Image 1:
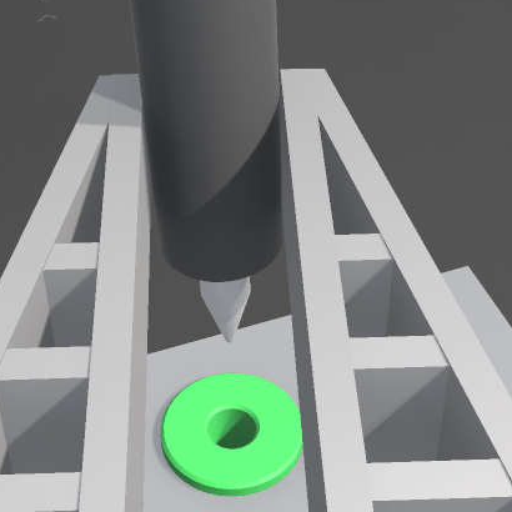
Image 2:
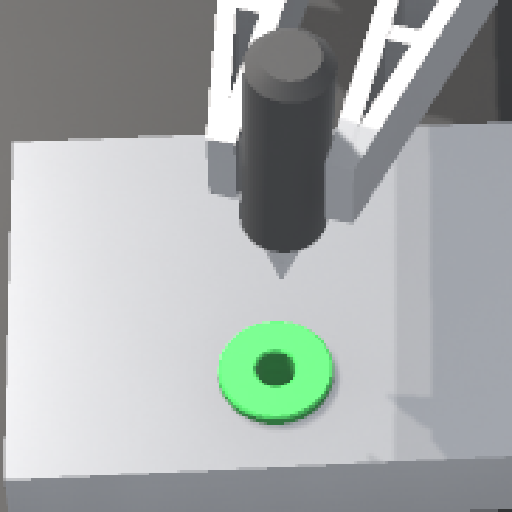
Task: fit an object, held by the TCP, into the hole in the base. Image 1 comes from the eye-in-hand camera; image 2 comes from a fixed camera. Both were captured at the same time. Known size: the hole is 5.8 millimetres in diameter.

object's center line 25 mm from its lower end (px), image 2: [285, 173]
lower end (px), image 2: [281, 276]
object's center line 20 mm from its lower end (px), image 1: [218, 199]
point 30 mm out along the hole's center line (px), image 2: [273, 250]

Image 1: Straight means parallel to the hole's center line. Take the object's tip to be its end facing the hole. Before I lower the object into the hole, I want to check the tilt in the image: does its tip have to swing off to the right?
No
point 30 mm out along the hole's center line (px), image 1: [227, 242]
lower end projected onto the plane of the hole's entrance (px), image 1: [232, 449]
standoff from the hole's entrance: 18.9 mm
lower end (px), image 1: [229, 340]
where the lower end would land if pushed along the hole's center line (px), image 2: [282, 349]
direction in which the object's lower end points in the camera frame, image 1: [0.06, 0.76, 0.64]
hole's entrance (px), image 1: [231, 426]

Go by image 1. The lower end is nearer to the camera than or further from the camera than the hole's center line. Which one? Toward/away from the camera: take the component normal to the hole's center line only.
nearer

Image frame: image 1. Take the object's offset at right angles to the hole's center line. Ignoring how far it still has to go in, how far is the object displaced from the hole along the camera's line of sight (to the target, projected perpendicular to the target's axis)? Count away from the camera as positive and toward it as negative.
-3.3 mm
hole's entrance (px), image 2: [276, 368]

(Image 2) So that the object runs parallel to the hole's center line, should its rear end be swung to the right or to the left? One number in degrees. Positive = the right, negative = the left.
-2

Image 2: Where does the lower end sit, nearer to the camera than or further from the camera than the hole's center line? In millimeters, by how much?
3.2 mm further

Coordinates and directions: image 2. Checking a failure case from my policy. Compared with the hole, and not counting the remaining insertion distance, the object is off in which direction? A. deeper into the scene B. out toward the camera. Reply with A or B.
A
